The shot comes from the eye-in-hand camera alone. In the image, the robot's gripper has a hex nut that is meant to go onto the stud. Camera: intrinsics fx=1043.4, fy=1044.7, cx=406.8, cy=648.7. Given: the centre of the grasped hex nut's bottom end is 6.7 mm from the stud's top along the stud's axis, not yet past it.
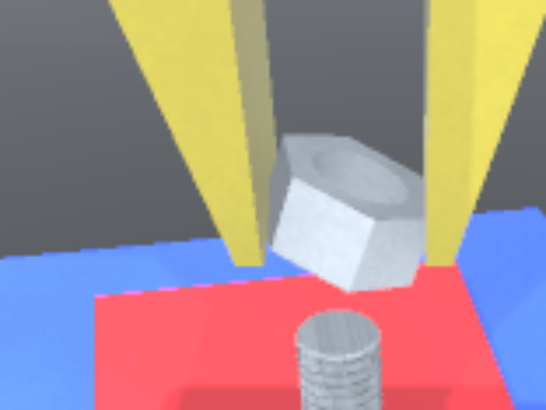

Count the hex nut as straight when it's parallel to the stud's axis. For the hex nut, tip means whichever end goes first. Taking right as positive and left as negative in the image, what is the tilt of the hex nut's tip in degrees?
-21°
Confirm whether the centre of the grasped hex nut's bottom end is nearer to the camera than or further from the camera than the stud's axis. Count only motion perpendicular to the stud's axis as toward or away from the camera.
Further
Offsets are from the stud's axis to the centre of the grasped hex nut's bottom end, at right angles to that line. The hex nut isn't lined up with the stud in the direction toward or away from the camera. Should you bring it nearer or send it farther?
Nearer
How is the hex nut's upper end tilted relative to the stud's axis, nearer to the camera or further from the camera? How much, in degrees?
2 degrees further
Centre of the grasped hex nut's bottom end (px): x=335, y=249
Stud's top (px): x=337, y=332
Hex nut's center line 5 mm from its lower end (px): x=353, y=196
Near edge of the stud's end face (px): x=339, y=357
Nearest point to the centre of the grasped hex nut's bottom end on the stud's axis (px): x=333, y=265
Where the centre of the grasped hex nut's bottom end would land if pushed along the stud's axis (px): x=339, y=315
